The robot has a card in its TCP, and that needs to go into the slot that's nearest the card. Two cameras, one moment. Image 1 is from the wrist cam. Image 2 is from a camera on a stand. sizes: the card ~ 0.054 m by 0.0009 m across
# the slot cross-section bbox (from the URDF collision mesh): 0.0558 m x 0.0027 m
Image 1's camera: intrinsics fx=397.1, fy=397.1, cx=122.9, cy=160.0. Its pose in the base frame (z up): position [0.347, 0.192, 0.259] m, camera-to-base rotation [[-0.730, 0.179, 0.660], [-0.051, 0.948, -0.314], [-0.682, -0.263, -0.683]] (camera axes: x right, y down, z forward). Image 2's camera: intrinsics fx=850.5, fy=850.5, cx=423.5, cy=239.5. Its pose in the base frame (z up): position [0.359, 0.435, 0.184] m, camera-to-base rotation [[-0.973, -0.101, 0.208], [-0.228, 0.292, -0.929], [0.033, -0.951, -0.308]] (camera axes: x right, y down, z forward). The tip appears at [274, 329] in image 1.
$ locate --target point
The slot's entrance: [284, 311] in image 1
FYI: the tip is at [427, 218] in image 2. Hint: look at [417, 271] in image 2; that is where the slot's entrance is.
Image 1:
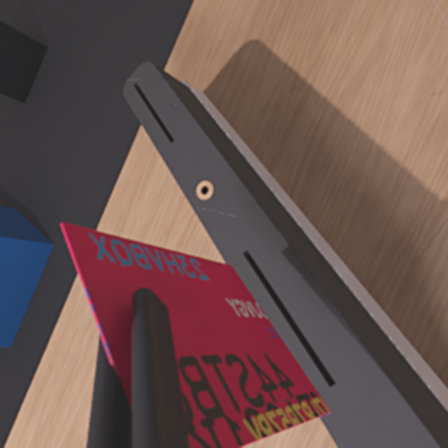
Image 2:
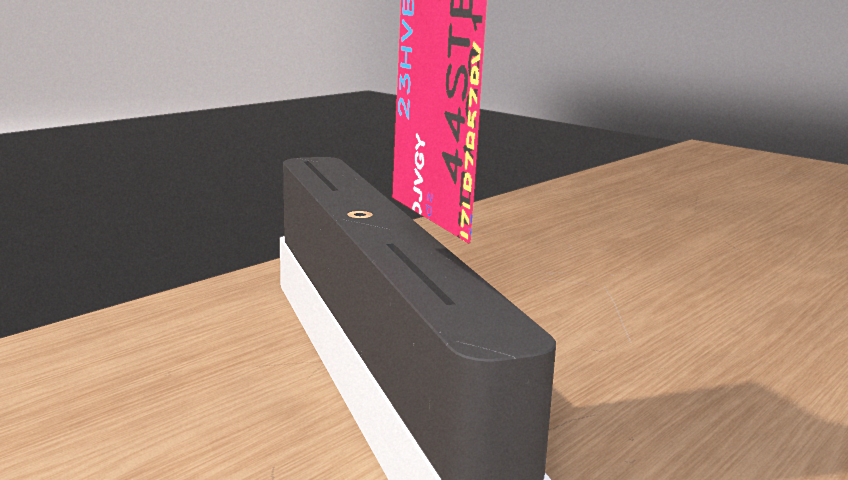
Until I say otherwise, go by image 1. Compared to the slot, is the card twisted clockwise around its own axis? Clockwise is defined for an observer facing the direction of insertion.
No
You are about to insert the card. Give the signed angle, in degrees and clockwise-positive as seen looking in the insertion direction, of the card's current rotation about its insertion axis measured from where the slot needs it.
-3°
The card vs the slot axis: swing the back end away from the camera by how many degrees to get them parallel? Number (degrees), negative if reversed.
+1
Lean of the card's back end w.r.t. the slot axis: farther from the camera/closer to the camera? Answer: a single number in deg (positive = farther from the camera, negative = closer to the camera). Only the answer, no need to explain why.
-1
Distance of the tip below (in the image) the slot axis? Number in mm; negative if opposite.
+6.3
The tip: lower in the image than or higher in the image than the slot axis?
Lower
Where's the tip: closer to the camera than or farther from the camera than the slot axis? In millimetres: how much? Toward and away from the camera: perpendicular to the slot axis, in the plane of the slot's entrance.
Closer, 3.3 mm
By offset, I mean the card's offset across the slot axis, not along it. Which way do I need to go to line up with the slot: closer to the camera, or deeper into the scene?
Deeper into the scene.
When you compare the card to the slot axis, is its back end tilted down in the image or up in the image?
Up
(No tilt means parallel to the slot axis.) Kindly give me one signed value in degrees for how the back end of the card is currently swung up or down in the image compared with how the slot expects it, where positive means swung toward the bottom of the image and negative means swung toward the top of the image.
-2°
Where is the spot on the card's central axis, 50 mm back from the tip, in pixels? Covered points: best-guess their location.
[195, 326]
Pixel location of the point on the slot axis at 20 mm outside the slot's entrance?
[261, 310]
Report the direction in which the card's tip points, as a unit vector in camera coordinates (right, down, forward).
[0.67, 0.30, 0.67]
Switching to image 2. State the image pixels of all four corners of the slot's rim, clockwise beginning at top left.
[385, 244], [393, 243], [455, 304], [447, 305]
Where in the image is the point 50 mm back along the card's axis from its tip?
[437, 43]
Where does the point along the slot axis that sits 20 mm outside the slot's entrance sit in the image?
[419, 208]
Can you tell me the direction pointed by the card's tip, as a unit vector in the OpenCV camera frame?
[-0.05, 0.96, 0.27]
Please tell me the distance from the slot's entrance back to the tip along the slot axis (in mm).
19.0 mm
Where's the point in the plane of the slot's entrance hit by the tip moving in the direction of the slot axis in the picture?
[425, 279]
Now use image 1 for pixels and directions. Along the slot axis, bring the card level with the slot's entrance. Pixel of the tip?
[295, 328]
